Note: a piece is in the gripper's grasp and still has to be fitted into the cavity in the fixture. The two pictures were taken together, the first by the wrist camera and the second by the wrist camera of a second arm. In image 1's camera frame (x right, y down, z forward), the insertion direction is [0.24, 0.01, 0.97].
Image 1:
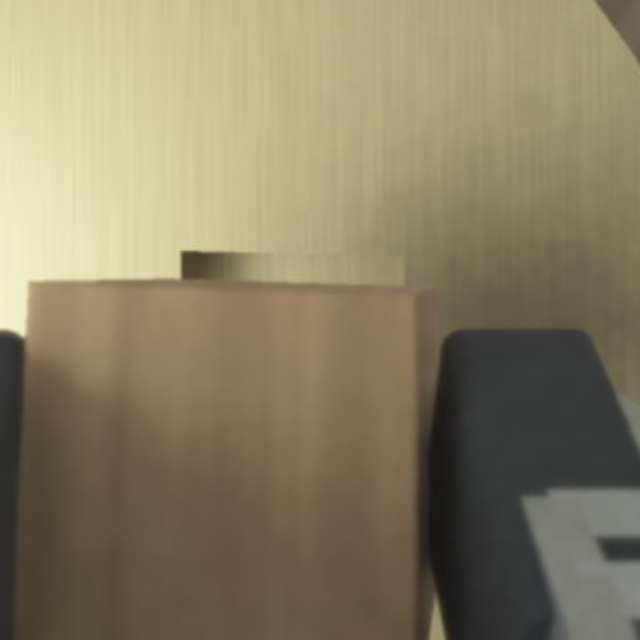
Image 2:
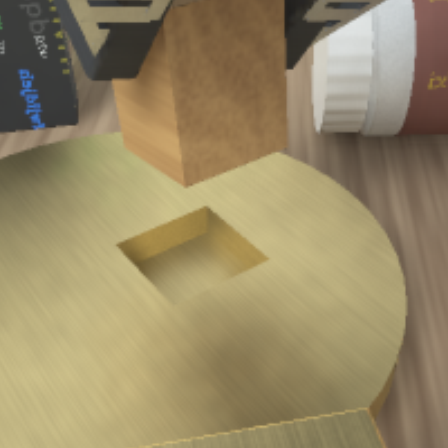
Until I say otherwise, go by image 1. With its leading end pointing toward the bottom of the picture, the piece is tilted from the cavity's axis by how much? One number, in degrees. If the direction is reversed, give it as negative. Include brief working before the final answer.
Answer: Leading end at (296, 422)
30 mm back along its center line: (217, 487)
If it were straight, that would be at (212, 545)
The difference has a component of 57.6 px toward the top of the picture
At about 15.84 px/mm, that's 57.6 / 15.84 = 3.6 mm
Its back end leans asin(3.6 / 30) = 7° that way, so its leading end points toward the bottom of the picture
Answer: 7
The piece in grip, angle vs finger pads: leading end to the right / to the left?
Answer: Right
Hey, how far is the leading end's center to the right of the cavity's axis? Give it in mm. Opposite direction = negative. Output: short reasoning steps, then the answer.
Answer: Leading end at (296, 422), cavity at (289, 367)
Gap along the axis ≈ 25.4 mm
Pushed straight in, it lands at (336, 364)
Its miss has a component of 46.4 px to the right
Scale that way ≈ 8.6 px/mm
Offset = 46.4 / 8.6 = 5.4 mm
Answer: 5.4
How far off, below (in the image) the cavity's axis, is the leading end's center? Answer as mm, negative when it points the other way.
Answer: -0.6
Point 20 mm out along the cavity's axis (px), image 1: (251, 410)
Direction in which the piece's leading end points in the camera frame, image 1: [0.22, 0.13, 0.97]
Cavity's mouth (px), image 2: (191, 251)
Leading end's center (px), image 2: (204, 148)
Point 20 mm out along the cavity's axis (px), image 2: (185, 179)
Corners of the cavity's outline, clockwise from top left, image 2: (115, 244), (206, 205), (270, 259), (172, 306)
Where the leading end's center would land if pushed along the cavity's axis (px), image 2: (208, 242)
